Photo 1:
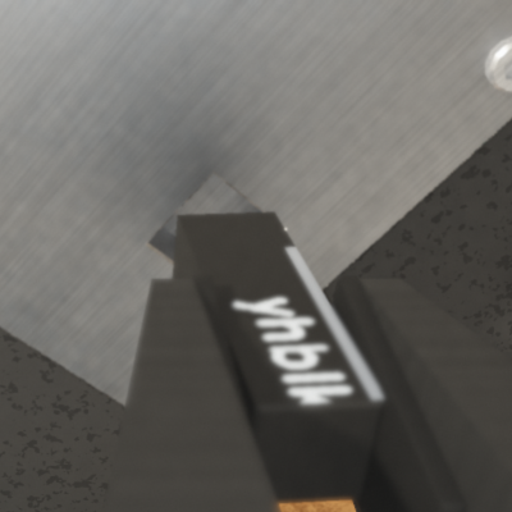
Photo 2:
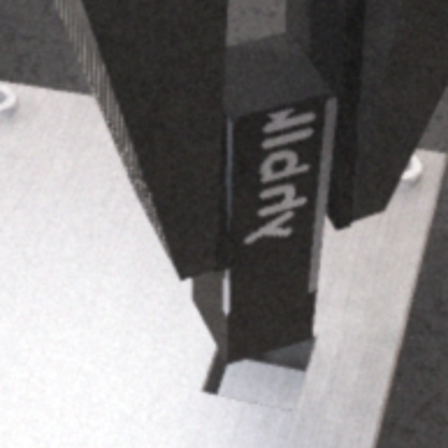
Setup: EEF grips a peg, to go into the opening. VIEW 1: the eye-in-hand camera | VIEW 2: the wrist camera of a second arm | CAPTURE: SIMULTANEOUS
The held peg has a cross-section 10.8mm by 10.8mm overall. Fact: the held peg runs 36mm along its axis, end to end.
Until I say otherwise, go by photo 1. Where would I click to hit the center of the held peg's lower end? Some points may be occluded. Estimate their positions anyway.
(220, 255)

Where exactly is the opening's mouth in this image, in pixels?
(215, 236)

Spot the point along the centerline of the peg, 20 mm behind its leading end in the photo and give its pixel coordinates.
(264, 352)

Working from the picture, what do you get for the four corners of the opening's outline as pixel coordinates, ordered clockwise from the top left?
(213, 175), (283, 229), (216, 293), (148, 244)

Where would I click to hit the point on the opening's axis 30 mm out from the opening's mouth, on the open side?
(258, 388)

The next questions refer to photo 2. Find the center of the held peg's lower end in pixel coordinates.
(251, 321)

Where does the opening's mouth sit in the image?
(260, 362)

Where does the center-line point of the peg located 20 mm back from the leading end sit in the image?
(257, 197)

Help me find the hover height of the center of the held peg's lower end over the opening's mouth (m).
0.0068

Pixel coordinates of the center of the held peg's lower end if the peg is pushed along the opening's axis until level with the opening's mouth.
(252, 355)

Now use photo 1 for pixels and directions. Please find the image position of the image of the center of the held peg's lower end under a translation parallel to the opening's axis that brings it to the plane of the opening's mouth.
(212, 226)

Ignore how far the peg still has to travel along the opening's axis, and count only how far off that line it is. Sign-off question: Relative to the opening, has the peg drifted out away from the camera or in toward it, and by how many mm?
In toward the camera, 1.4 mm

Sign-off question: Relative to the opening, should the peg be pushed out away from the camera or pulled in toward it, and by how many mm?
Out away from the camera, 1.4 mm

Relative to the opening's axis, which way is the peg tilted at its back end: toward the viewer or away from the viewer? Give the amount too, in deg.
1° toward

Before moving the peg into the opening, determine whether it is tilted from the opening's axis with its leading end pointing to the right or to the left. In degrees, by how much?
4° left

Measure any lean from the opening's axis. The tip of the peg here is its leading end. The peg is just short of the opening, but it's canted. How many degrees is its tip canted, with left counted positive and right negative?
+4°

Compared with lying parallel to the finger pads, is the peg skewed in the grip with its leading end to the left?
Yes

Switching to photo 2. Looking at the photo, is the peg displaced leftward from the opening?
Yes

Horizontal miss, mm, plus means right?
-1.0 mm

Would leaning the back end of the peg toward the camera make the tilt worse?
No
